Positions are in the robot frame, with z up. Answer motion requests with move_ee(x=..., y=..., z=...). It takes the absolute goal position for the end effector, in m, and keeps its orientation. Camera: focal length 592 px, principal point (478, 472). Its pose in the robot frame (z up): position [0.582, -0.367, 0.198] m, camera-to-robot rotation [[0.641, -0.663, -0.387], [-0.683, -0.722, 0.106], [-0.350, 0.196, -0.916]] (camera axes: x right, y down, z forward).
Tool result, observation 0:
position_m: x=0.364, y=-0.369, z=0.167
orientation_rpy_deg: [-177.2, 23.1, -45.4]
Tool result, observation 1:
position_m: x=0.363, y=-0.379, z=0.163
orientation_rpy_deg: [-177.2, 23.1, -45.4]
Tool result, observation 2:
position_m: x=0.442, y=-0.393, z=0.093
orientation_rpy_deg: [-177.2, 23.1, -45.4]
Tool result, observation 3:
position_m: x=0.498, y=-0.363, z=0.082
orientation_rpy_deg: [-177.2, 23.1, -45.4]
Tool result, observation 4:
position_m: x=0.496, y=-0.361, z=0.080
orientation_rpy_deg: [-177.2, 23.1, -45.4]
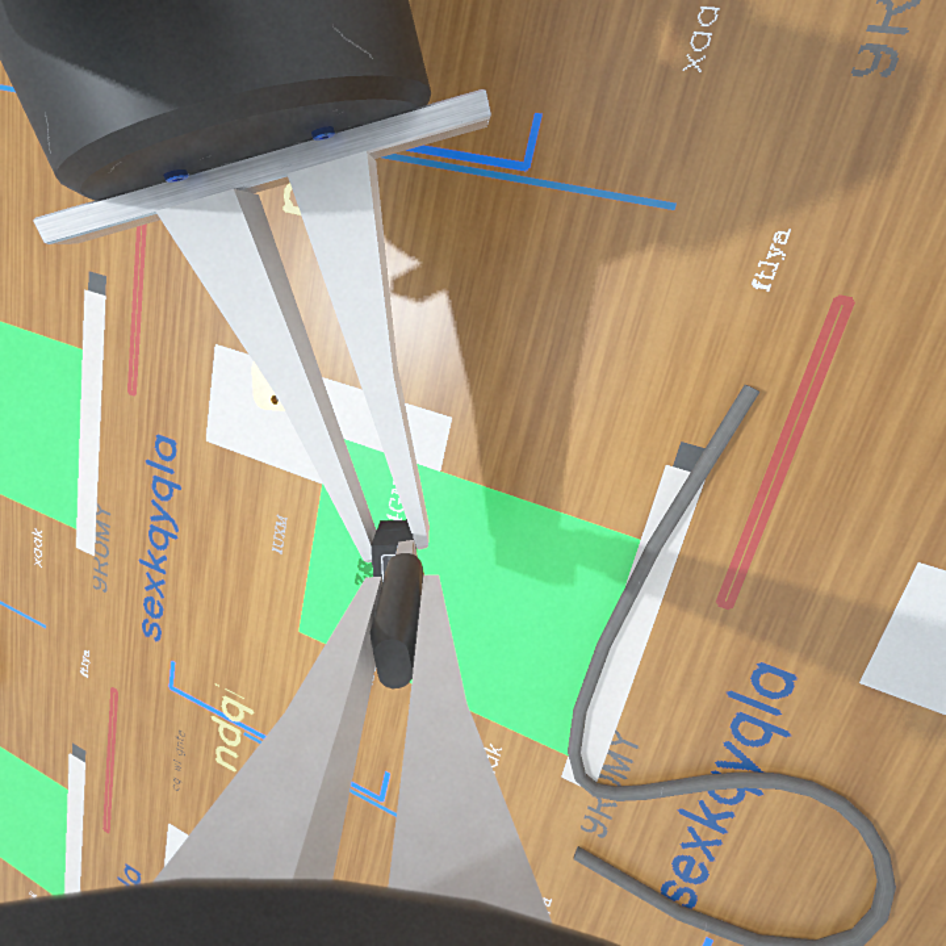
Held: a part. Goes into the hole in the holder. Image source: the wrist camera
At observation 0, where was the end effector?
x=0.364, y=-0.369, z=0.167
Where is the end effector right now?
x=0.496, y=-0.361, z=0.080
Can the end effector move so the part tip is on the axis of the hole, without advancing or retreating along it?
move_ee(x=0.489, y=-0.361, z=0.082)
